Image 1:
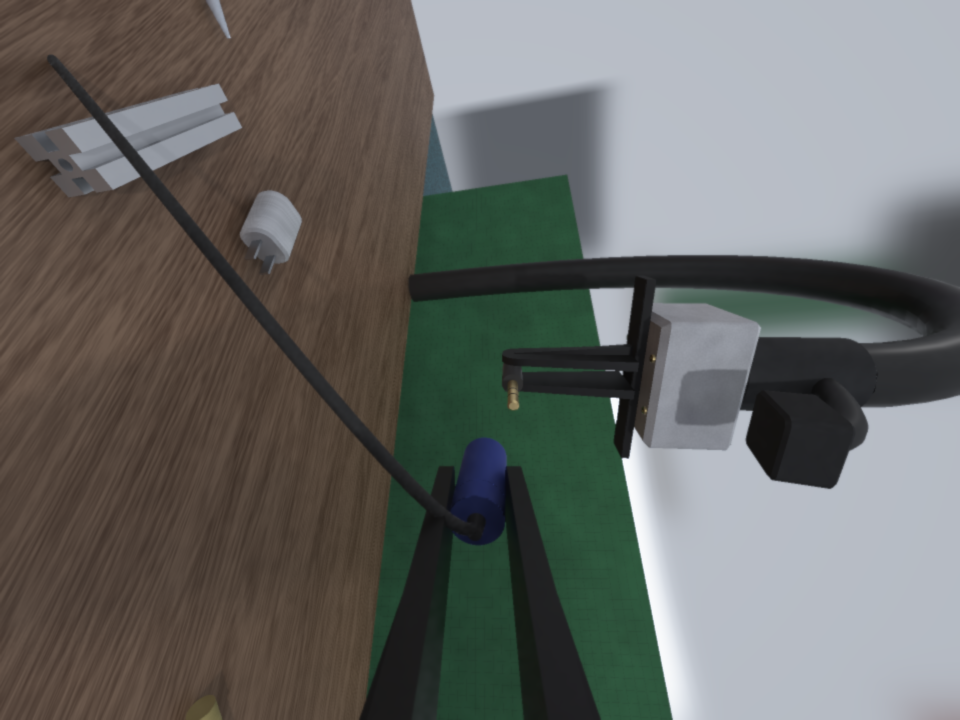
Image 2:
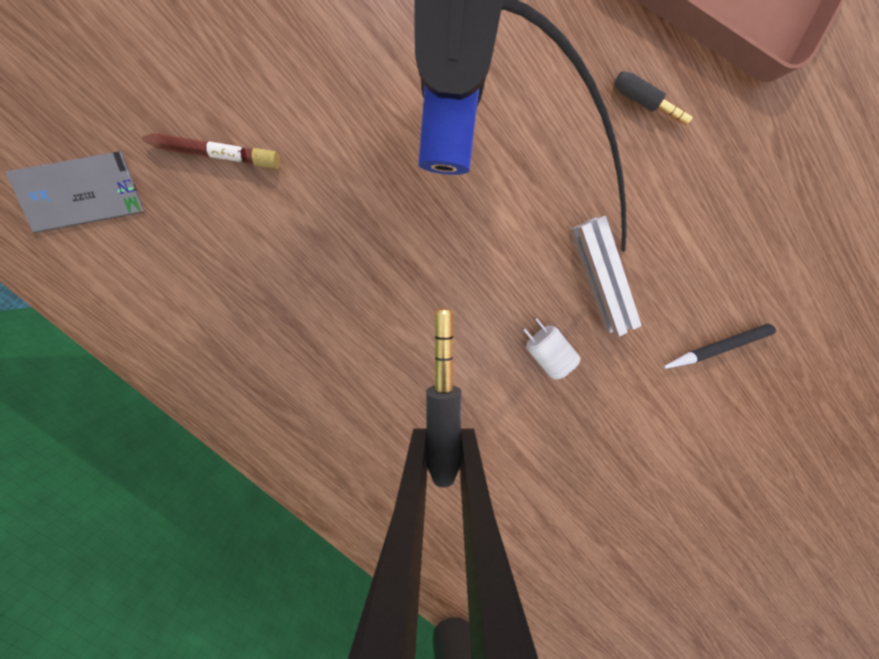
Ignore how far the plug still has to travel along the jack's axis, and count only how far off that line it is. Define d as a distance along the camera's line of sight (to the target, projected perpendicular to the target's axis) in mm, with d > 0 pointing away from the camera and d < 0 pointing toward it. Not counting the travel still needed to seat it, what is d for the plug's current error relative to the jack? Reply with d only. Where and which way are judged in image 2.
-12.0

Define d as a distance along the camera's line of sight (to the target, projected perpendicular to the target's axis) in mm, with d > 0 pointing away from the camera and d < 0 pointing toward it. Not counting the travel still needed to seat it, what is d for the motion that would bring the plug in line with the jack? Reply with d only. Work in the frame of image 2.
12.0

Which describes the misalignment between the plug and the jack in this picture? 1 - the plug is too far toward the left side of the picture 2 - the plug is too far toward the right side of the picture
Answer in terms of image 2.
2

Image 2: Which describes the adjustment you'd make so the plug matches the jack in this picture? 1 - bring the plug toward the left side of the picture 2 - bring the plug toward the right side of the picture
1

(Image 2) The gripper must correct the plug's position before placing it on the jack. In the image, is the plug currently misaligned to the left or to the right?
To the right

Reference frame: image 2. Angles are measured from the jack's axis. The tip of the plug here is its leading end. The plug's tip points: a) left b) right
a

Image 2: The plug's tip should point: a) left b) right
b

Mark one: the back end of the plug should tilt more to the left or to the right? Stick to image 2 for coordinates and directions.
left
